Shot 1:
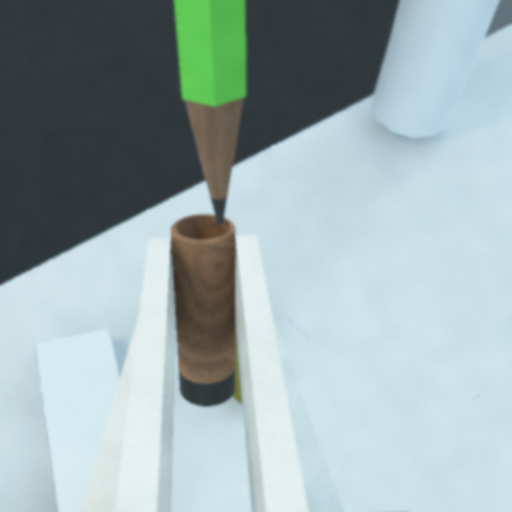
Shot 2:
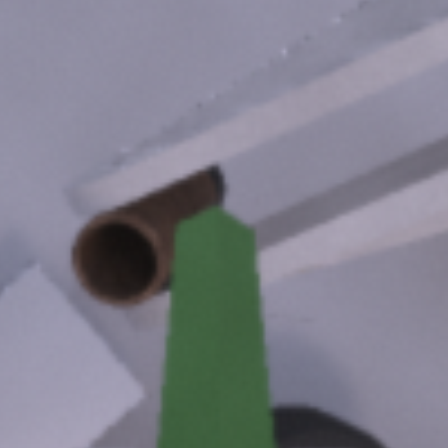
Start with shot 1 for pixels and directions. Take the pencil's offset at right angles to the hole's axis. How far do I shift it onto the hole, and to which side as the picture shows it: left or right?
3.3 mm to the left
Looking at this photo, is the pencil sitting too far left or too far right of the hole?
It's sitting too far right.
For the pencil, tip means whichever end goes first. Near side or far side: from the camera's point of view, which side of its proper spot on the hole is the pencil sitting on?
Near side
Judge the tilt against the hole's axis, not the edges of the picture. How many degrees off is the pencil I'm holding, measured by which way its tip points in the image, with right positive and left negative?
2°
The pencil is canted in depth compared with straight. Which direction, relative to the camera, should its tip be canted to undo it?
Toward the camera
